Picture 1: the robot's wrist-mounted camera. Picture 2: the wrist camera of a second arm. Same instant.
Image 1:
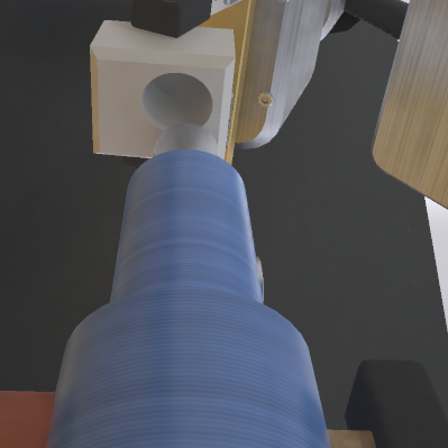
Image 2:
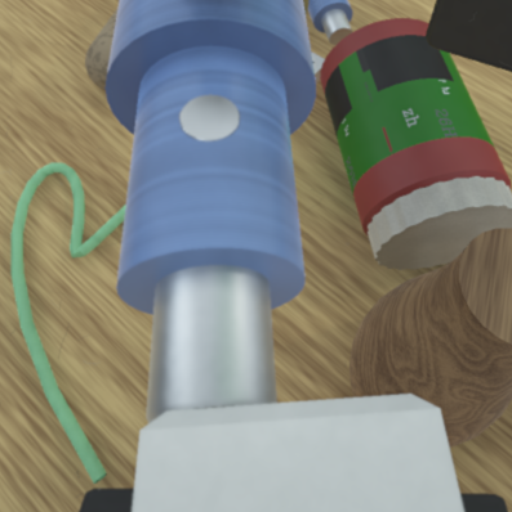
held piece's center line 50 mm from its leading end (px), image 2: (213, 77)
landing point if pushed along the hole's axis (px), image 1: (186, 146)
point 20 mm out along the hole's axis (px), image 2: (297, 260)
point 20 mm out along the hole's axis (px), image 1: (167, 167)
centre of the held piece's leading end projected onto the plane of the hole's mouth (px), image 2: (212, 426)
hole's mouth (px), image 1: (176, 104)
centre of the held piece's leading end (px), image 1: (186, 147)
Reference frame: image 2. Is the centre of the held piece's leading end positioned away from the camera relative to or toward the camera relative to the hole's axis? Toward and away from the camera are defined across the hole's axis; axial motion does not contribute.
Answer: toward
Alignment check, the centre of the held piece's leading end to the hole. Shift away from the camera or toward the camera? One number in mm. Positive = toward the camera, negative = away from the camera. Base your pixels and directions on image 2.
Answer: -2.6
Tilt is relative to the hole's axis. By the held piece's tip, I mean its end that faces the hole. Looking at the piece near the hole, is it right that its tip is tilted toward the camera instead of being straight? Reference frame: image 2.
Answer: No
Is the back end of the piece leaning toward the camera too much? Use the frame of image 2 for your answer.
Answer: Yes
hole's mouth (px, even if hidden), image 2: (311, 424)
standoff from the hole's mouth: 0.6 mm
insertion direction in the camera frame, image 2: [0.07, 0.75, -0.66]
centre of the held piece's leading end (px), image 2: (212, 420)
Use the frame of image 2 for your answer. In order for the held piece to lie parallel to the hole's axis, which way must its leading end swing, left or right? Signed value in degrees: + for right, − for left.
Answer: -0.9
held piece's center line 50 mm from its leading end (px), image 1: (186, 410)
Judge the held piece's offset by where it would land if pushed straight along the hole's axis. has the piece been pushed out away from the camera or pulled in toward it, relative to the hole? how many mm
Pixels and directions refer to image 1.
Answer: pushed out away from the camera, 10.5 mm
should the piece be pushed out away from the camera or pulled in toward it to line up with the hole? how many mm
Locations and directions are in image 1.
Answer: pulled in toward the camera, 10.5 mm
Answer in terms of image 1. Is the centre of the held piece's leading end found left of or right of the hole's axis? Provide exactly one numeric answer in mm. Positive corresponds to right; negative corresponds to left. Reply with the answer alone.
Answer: 3.1
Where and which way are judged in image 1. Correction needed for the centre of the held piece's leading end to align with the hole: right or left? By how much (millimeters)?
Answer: left, 3.1 mm
